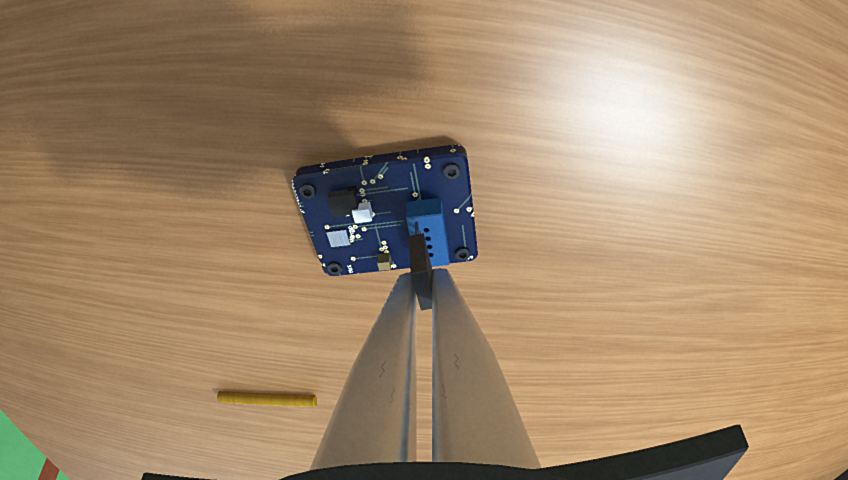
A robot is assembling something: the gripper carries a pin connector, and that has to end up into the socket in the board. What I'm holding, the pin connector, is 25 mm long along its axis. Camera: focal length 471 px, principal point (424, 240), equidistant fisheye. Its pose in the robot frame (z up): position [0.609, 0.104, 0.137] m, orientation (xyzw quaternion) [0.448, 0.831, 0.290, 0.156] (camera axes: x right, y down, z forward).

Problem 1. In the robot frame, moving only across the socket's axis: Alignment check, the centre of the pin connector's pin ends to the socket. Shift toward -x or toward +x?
+x
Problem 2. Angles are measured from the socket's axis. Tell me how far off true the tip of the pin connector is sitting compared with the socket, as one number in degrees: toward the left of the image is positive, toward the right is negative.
3°
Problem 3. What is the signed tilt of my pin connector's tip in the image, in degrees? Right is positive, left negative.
-3°
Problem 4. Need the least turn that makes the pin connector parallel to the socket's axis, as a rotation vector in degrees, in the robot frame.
[2, 2, 0]
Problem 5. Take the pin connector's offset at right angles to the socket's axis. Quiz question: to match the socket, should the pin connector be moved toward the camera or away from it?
Away from it
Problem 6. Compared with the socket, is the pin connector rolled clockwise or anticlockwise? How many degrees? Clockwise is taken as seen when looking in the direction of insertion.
anticlockwise, 2°
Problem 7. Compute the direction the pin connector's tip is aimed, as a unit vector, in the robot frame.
[0.03, -0.04, -1.00]
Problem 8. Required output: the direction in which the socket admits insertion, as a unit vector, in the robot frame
[0.00, 0.00, -1.00]
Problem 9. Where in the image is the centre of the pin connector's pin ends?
(419, 236)
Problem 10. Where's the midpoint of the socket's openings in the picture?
(428, 243)
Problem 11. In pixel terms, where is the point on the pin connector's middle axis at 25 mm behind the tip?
(423, 291)
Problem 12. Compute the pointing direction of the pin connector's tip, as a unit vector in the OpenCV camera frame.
[-0.05, -0.62, 0.79]
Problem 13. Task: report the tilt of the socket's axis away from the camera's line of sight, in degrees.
39°
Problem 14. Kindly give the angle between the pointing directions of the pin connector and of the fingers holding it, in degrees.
3°
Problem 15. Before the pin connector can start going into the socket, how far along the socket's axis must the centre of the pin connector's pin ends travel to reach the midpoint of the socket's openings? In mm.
1.9 mm
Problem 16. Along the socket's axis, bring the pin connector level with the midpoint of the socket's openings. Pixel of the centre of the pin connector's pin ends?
(419, 232)
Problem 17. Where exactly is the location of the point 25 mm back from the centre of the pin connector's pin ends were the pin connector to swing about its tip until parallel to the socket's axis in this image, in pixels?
(419, 291)
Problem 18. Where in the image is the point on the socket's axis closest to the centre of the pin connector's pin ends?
(428, 246)
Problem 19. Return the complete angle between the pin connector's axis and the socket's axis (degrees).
3°
